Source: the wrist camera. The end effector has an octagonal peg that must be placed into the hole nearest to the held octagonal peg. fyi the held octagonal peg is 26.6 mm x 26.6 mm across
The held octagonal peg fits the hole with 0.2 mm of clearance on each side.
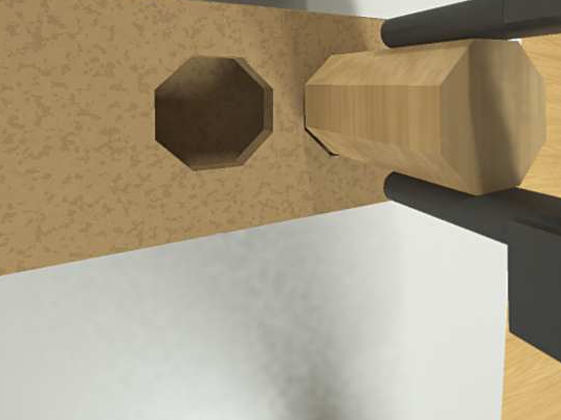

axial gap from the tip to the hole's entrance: 3 mm

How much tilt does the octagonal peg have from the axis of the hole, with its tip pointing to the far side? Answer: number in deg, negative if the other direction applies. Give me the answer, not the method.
1
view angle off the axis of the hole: 30°
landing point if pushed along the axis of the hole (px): (343, 103)
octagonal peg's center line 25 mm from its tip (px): (401, 107)
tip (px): (349, 103)

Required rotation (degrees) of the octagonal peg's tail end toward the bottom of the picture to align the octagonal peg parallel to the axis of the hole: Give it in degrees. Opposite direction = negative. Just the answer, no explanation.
-1

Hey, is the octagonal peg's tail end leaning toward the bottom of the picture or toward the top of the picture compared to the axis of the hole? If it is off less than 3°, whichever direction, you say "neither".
neither

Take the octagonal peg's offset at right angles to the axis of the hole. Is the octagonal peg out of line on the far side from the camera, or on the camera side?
On the camera side, 1 mm.

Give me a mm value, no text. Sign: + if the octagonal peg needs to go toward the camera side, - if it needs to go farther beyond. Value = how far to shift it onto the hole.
-1
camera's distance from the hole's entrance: 12.7 cm
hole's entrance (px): (348, 107)
